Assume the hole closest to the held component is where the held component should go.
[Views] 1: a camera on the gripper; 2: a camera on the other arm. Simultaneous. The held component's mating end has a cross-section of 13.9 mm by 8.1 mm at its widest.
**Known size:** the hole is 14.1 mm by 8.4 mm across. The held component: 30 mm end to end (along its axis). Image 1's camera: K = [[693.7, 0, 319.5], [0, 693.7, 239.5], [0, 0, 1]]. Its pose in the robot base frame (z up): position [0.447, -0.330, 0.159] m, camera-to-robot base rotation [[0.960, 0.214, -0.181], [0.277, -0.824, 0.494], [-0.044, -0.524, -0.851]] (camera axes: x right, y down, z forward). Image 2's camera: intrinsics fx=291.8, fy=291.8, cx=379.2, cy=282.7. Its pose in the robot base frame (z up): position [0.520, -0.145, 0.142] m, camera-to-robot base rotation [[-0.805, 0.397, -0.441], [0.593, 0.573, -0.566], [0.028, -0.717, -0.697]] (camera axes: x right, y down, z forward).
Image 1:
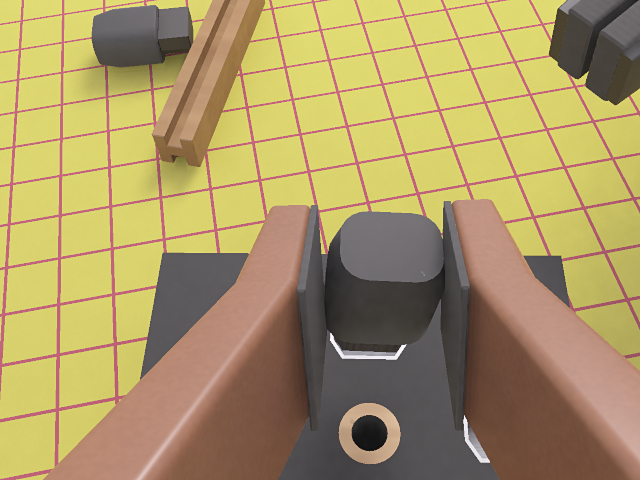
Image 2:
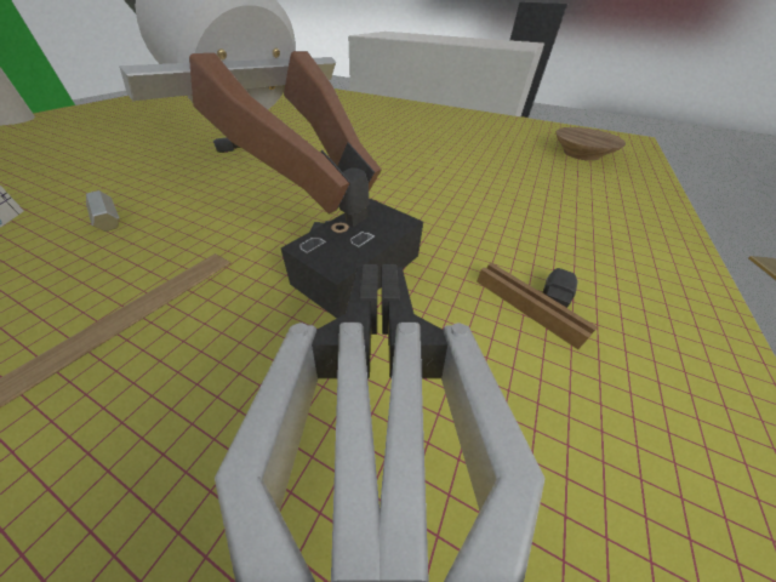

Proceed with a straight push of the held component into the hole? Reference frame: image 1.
Not yet. Swing the held component's back end 5 degrees left, pivoting on its tip. Shift the held component 4.3 mm away from the camera. Then push it straight in.
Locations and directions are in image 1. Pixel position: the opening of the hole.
(369, 336)
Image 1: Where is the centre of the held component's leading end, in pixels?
(369, 331)
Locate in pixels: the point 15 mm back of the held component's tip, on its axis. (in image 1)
(379, 293)
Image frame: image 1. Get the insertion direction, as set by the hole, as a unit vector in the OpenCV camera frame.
[0.04, 0.52, 0.85]
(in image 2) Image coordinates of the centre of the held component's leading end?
(356, 219)
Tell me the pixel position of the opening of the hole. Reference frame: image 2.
(361, 238)
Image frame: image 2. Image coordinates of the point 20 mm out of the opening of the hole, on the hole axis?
(360, 211)
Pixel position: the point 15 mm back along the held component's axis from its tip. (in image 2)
(353, 198)
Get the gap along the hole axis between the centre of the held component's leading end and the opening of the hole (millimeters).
12.1
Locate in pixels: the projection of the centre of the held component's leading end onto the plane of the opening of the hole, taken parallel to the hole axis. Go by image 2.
(356, 235)
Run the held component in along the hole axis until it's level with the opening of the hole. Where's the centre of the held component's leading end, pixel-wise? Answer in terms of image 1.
(368, 356)
